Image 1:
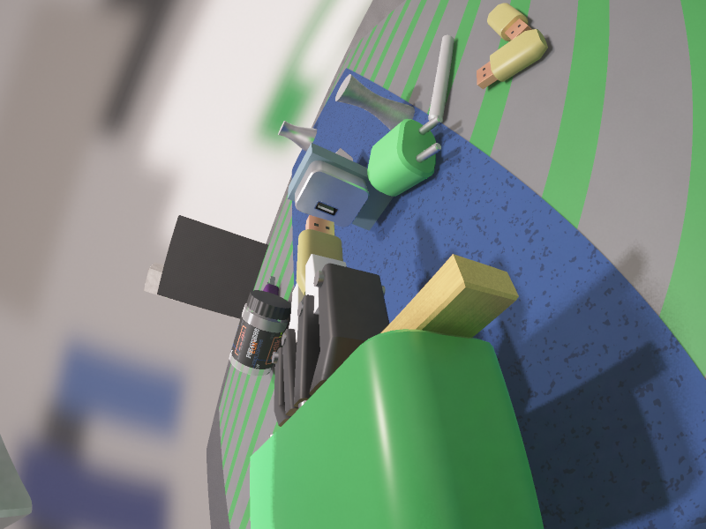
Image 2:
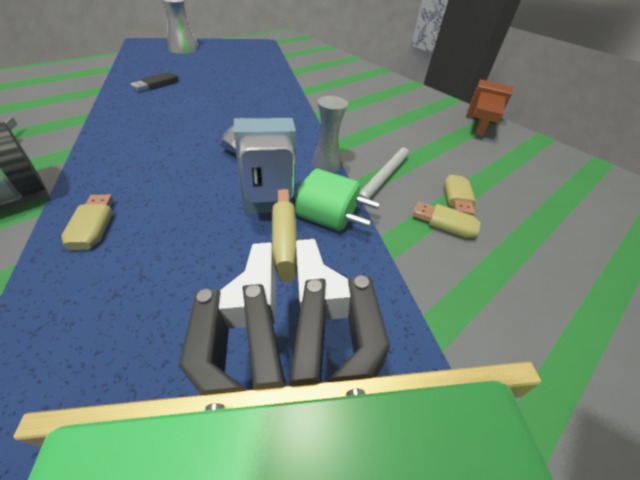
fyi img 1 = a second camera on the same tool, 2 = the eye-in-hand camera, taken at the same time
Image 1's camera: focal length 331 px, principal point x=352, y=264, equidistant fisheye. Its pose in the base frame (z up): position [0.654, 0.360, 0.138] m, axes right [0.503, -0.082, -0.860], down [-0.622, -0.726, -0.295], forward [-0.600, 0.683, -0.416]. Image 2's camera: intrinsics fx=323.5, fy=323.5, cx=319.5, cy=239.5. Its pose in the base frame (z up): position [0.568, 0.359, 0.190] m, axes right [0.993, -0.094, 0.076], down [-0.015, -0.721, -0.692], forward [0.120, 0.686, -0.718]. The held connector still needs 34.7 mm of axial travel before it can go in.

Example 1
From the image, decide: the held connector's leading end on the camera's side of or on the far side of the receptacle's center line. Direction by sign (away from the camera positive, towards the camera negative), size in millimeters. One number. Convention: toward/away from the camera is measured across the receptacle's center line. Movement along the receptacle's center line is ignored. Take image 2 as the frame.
-11
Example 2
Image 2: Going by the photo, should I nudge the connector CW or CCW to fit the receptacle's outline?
Nudge it 6° CW.
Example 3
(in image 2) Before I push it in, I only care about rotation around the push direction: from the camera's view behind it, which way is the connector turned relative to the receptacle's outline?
Counterclockwise
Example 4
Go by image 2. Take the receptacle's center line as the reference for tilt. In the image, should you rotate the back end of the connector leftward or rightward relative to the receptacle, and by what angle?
Rightward, 5°
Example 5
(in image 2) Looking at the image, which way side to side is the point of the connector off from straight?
Right
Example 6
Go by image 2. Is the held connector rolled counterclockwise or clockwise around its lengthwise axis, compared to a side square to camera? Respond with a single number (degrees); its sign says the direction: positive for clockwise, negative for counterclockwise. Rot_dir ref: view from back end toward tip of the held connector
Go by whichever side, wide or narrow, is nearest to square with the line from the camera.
-5
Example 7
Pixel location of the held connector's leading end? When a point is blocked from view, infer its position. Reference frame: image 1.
x=320, y=221
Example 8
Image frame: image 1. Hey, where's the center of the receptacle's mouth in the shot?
x=326, y=208
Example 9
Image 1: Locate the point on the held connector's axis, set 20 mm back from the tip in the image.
x=320, y=253
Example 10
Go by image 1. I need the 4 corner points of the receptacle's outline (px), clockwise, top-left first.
x=318, y=201, x=338, y=209, x=334, y=215, x=314, y=208
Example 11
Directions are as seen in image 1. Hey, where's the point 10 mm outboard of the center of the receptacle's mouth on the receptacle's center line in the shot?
x=327, y=218
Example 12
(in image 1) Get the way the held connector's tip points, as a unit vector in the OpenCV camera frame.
[-0.08, -0.73, 0.68]
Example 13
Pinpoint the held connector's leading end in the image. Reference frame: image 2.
x=284, y=199
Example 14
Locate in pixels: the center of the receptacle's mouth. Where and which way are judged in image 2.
x=257, y=177
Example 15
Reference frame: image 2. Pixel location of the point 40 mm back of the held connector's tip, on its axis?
x=286, y=267
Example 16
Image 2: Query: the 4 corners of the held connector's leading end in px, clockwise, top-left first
x=278, y=189, x=288, y=188, x=290, y=209, x=281, y=210
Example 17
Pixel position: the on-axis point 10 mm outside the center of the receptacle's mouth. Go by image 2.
x=258, y=188
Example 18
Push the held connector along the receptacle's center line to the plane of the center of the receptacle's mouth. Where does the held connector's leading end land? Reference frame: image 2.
x=277, y=158
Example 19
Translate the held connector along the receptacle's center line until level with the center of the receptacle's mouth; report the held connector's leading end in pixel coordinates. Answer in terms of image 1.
x=317, y=185
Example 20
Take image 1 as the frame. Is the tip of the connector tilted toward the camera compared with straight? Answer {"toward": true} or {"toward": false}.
{"toward": true}
